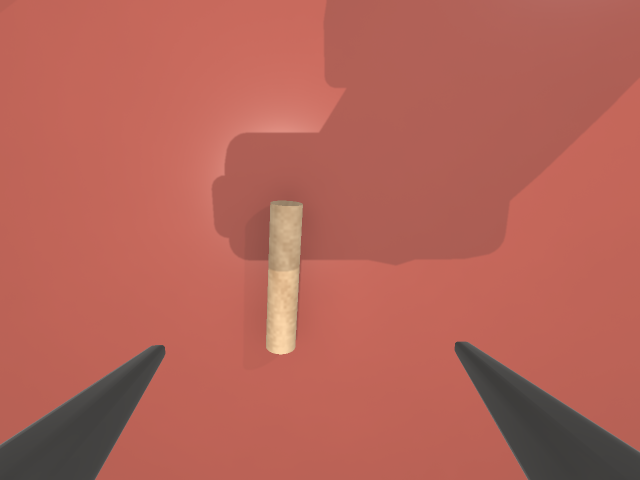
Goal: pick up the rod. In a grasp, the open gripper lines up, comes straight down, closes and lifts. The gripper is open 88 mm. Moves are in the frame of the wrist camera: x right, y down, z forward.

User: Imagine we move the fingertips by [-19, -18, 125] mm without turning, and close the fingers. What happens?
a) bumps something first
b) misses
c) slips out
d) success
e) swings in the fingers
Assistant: d

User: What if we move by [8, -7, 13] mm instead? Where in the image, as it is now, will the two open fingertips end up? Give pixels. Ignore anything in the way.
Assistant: [203, 318] and [463, 315]

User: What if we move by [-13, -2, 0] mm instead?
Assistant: [120, 344] and [411, 340]

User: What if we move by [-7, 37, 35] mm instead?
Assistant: [183, 418] and [404, 414]

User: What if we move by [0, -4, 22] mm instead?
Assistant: [190, 322] and [432, 319]
